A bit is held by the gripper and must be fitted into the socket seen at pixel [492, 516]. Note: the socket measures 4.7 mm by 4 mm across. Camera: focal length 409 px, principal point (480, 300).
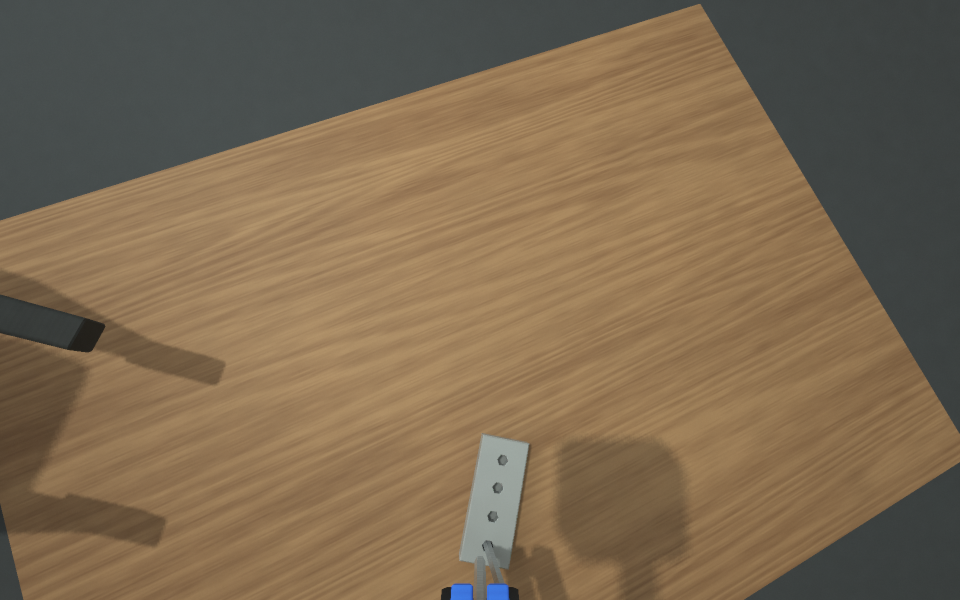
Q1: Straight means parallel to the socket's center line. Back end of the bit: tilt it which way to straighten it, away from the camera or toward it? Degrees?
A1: Away from the camera, 7.2°

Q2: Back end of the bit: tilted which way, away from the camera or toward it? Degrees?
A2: Toward the camera, 7.2°

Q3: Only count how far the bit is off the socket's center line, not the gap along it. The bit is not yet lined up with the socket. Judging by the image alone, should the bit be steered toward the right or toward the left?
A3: Toward the right

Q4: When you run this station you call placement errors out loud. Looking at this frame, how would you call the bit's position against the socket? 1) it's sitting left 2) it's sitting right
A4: 1

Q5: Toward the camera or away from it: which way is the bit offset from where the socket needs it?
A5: Away

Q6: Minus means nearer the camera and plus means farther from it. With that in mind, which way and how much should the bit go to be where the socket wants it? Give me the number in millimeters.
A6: -3 mm

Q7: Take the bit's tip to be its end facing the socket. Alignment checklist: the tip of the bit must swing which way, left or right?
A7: left

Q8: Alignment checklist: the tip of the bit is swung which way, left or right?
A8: right

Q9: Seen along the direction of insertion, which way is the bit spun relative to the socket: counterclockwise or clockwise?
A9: It's spun counterclockwise.
